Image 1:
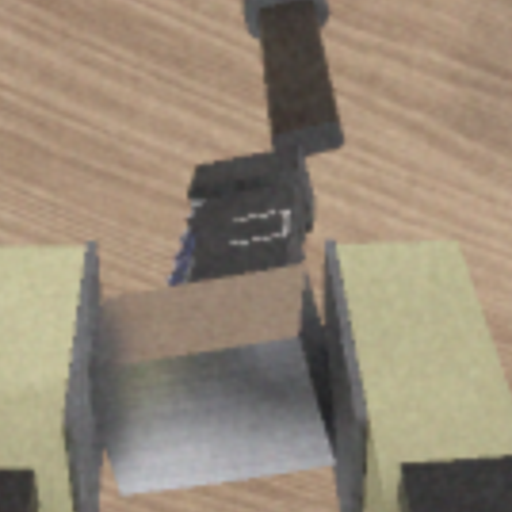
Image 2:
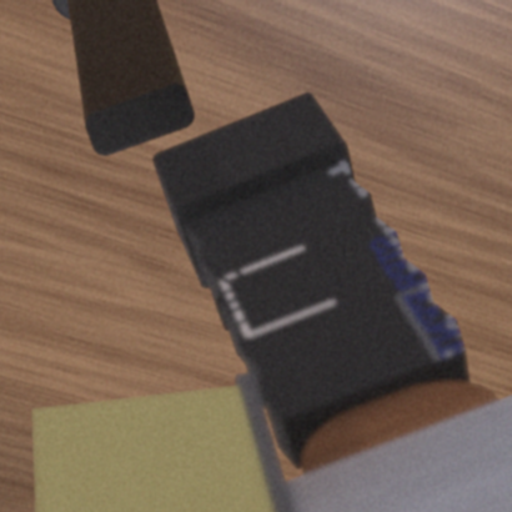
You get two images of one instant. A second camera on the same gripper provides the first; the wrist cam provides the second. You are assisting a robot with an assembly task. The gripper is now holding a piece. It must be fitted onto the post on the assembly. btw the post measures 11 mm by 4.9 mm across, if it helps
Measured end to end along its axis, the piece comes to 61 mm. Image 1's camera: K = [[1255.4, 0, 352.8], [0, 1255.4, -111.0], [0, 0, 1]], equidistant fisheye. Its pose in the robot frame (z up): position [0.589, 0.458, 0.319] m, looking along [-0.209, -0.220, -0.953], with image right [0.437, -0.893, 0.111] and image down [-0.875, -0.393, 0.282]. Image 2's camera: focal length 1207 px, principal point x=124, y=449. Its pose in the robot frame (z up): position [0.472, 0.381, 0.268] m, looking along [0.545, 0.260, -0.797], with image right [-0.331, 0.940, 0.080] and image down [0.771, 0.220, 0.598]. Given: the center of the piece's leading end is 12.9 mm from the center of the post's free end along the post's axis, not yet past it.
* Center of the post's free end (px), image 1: x=308, y=141
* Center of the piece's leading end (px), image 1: x=255, y=184
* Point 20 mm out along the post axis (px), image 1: x=319, y=209
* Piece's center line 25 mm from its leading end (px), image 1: x=239, y=261
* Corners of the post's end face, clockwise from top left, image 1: x=269, y=136, x=340, y=119, x=346, y=147, x=276, y=163
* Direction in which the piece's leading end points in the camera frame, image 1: [0.01, -0.16, 0.99]
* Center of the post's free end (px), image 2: x=140, y=120
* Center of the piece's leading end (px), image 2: x=242, y=163
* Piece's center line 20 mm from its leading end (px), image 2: x=310, y=287
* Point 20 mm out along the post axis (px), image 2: x=160, y=206
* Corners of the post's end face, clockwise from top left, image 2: x=81, y=116, x=184, y=79, x=198, y=124, x=97, y=159
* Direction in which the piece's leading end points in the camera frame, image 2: [-0.21, -0.67, 0.71]
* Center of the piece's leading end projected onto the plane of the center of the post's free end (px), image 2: x=222, y=112
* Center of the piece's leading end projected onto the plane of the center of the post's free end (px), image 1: x=252, y=142
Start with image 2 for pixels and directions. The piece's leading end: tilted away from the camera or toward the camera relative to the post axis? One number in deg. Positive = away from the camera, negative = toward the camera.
-9
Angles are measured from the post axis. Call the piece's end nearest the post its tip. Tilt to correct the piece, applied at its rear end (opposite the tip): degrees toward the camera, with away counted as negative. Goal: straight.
9°
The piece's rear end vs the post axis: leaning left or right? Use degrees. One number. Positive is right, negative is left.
5
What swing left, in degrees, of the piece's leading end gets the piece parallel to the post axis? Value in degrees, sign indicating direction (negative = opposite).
-5
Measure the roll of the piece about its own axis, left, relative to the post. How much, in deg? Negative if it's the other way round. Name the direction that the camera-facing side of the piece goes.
0
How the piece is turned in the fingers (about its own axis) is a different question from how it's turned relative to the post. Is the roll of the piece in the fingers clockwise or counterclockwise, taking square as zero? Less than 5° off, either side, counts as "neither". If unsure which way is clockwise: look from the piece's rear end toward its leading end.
Counterclockwise
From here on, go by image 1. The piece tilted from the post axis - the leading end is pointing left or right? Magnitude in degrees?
Right, 6°
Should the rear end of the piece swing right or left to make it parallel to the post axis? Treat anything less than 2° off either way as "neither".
Right
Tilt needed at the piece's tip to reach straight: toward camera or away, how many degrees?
Toward, 8°
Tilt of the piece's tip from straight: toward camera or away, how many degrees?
Away, 8°
